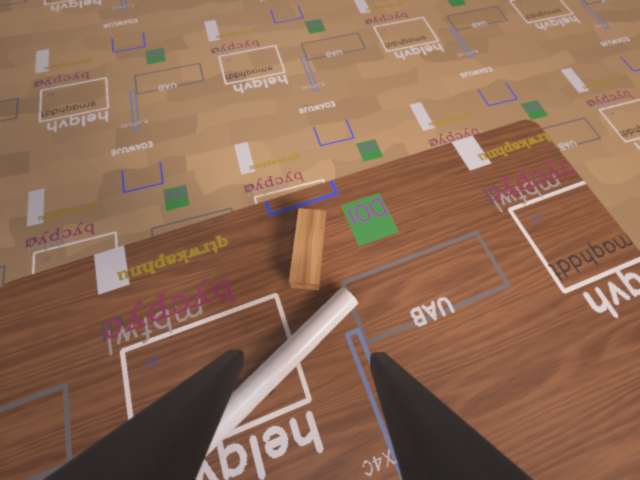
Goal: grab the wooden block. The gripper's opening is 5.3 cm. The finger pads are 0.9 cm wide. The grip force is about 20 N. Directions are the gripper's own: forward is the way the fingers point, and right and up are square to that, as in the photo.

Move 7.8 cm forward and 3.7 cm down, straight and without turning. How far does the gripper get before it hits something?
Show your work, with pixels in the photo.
Path of the gripper's tip: (307, 360) to (310, 353)
Height above the table: 11.2 cm to 2.6 cm
Nothing is in the way.
Answer: All the way

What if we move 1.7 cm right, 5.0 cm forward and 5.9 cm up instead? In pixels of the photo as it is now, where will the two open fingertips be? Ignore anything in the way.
(295, 218) and (386, 221)

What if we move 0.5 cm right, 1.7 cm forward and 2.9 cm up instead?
(264, 281) and (376, 283)

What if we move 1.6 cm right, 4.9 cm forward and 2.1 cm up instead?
(293, 283) and (383, 285)

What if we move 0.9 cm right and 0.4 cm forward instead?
(267, 354) and (389, 357)

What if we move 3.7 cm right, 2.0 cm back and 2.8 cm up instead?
(337, 310) and (490, 313)

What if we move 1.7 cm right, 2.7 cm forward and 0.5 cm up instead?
(291, 322) and (393, 324)

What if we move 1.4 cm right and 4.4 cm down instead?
(275, 457) and (397, 459)
